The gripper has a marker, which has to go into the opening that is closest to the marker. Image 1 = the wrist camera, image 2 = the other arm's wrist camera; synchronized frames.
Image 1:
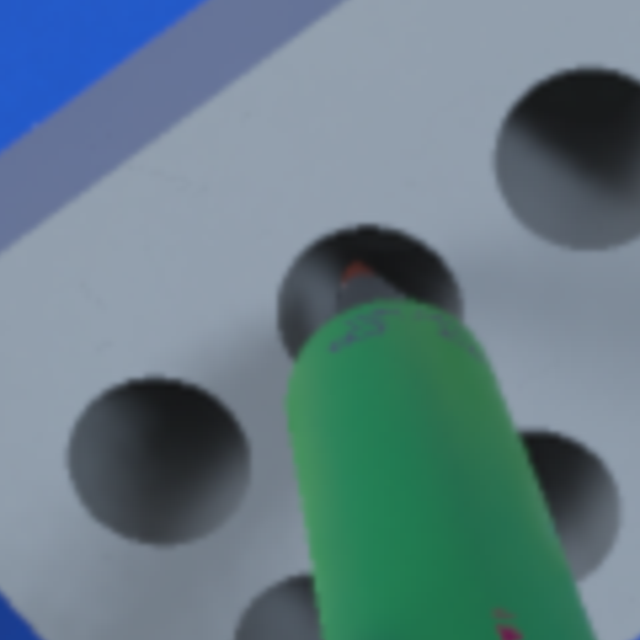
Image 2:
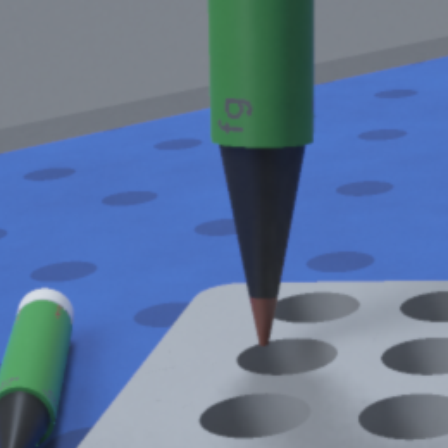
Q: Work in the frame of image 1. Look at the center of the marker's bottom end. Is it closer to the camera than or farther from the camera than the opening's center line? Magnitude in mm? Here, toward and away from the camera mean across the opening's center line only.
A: 4 mm closer
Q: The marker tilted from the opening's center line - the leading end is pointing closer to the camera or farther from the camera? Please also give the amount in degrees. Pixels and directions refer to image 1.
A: 2.7 degrees farther
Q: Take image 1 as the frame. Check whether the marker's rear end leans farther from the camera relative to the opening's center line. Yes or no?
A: no
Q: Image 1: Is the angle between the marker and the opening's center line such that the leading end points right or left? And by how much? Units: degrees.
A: 7.3 degrees left
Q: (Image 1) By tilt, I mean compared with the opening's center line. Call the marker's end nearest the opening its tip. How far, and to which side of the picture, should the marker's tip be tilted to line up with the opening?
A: 7.3° to the right
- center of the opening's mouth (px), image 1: (370, 314)
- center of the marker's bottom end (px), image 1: (356, 272)
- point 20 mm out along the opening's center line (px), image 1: (357, 412)
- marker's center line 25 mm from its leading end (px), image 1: (387, 383)
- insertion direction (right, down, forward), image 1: [-0.01, -0.36, 0.93]
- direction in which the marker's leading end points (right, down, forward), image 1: [-0.14, -0.34, 0.93]
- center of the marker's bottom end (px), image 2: (263, 344)
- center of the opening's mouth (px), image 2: (287, 356)
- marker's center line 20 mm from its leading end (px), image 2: (262, 203)
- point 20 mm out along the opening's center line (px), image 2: (274, 218)
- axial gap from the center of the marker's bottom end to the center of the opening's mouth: 1 mm
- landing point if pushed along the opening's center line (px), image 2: (264, 352)
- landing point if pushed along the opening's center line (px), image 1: (357, 267)
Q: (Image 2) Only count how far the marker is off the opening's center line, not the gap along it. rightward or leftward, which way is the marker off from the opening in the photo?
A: leftward
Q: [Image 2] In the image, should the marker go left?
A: No
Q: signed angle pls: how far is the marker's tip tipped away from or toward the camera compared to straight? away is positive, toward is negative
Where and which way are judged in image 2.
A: -6.1°
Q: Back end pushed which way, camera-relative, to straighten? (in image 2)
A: Toward the camera.
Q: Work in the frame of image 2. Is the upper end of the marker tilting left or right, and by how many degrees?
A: Right, 4.9 degrees
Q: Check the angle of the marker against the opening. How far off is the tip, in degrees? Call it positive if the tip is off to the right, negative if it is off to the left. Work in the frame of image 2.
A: -4.9°
